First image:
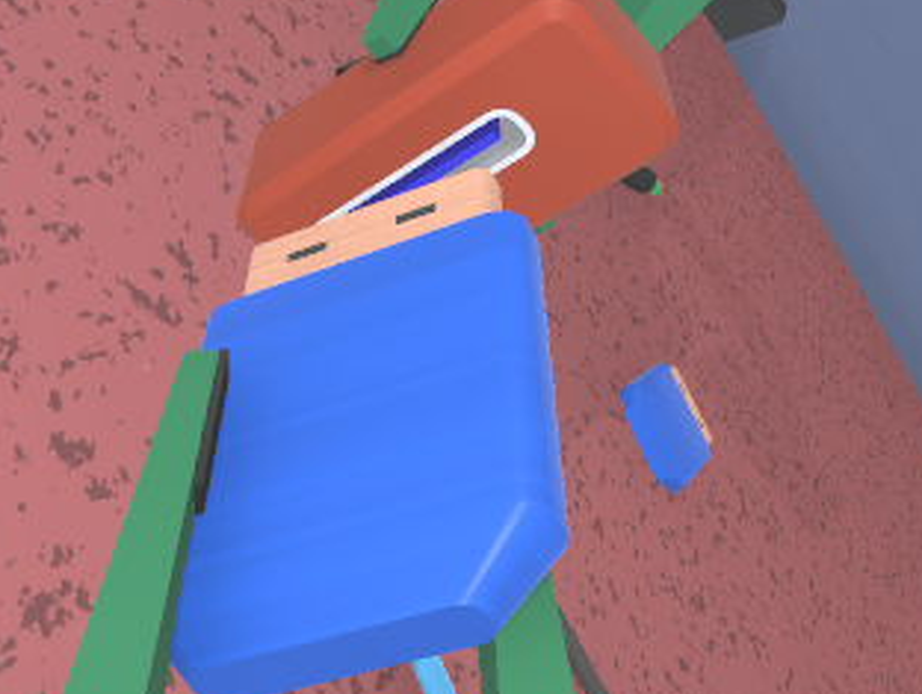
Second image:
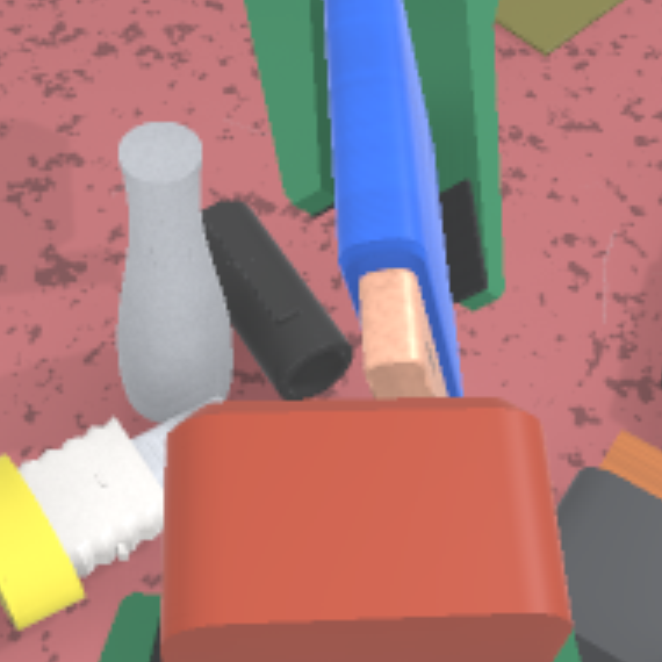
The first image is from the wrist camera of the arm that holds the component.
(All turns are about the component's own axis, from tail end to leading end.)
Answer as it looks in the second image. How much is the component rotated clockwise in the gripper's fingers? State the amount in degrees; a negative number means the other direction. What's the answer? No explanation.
30
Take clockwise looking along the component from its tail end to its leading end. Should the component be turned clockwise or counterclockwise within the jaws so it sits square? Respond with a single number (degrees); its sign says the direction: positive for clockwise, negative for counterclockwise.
30
